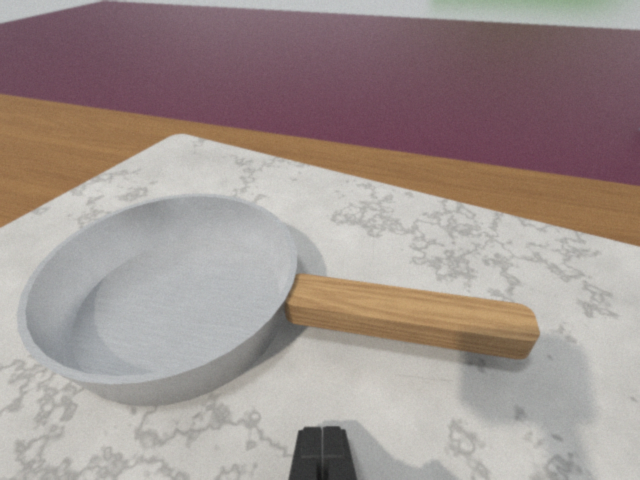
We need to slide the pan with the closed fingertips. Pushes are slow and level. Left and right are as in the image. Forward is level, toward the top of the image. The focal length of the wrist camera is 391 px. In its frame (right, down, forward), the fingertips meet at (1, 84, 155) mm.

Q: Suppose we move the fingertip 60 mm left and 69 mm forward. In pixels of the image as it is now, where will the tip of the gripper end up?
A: (209, 316)

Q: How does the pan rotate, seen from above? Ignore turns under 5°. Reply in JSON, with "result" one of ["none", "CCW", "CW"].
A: {"result": "none"}

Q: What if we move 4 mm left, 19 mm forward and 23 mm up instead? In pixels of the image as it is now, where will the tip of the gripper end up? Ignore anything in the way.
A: (311, 375)

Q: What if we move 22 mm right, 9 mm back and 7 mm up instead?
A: (381, 470)

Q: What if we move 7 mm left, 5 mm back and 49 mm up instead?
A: (299, 400)

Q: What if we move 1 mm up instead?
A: (322, 449)

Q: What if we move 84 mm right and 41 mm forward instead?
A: (498, 360)
